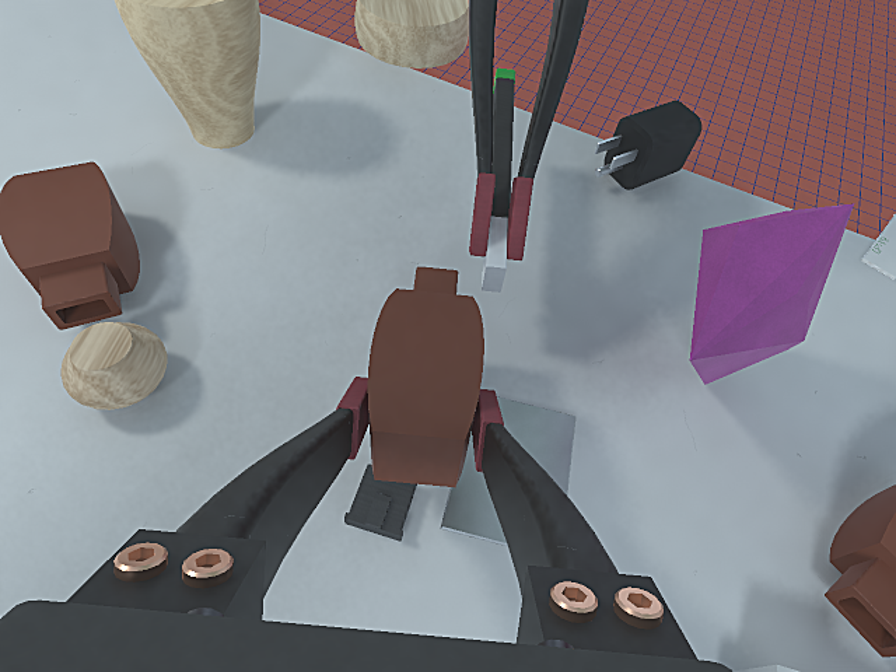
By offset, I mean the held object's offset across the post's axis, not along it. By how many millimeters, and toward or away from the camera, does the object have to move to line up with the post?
1.3 mm away from the camera.
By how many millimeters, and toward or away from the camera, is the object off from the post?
1.3 mm toward the camera.
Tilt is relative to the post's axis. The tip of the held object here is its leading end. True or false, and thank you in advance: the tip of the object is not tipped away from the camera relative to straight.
False
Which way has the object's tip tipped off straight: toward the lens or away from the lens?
Away from the lens, by 9°.
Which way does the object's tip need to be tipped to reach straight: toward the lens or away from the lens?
Toward the lens, by 9°.
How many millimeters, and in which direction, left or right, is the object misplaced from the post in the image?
21.2 mm, left
